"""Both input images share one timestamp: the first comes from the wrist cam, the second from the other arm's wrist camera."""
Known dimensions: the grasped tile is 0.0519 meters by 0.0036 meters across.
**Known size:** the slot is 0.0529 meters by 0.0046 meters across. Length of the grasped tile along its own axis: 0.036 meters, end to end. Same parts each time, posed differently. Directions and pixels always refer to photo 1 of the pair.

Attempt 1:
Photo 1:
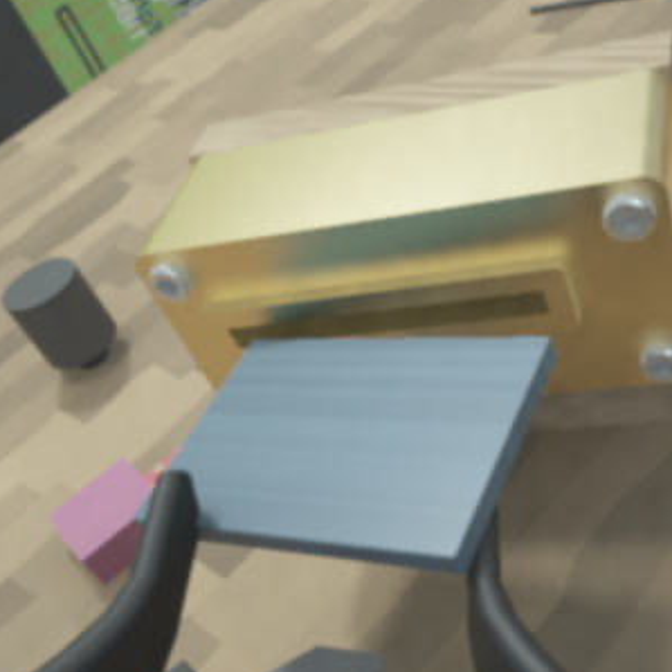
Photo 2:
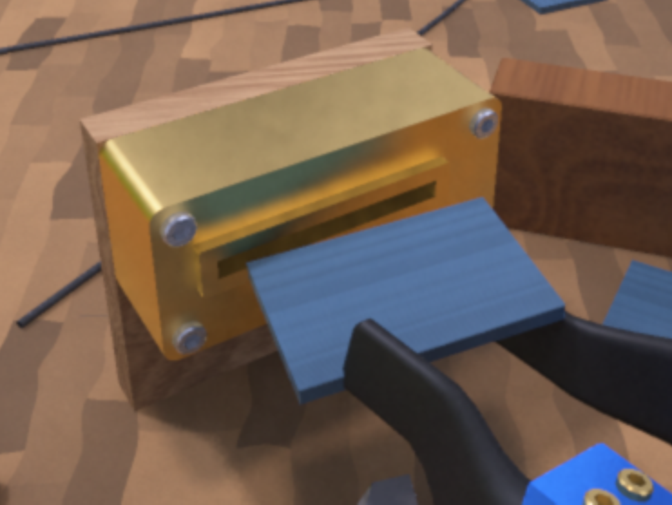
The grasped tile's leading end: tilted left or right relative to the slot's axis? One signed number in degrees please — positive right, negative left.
10

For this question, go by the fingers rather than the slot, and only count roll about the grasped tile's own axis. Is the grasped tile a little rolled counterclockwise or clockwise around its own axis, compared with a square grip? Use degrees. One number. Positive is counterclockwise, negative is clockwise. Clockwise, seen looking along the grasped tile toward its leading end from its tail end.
23

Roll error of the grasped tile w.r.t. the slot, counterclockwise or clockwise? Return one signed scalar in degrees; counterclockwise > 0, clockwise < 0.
4

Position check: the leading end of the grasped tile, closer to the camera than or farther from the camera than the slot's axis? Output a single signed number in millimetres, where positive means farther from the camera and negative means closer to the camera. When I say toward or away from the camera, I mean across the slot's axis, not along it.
-3.2
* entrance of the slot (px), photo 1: [380, 321]

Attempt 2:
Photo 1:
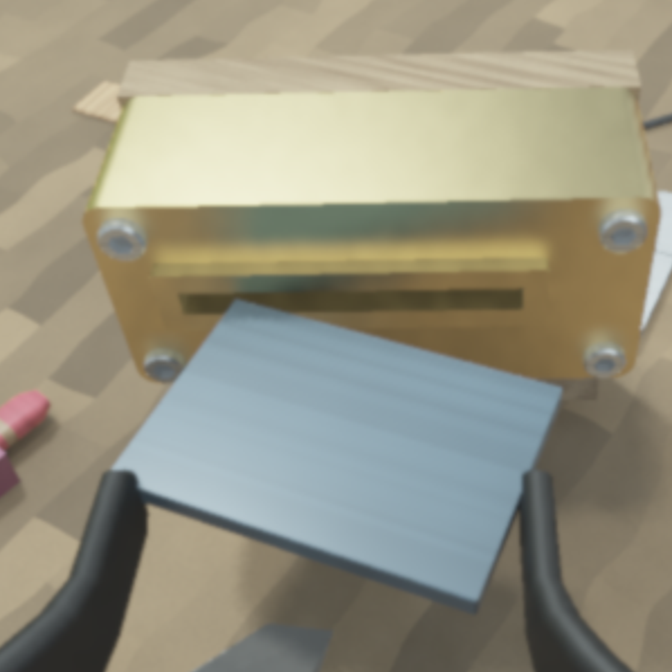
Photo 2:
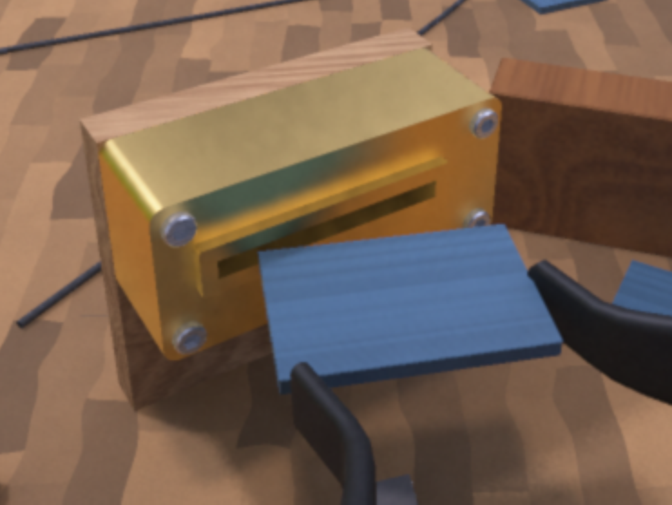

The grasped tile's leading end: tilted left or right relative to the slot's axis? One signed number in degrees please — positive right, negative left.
21

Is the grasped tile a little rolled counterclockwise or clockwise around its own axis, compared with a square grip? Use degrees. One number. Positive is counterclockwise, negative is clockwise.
1

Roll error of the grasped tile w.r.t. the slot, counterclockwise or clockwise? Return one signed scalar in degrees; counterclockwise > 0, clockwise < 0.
0

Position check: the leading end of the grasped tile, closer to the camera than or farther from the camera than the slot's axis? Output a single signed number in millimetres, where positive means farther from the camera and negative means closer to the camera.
0.1
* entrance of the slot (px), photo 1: [351, 301]
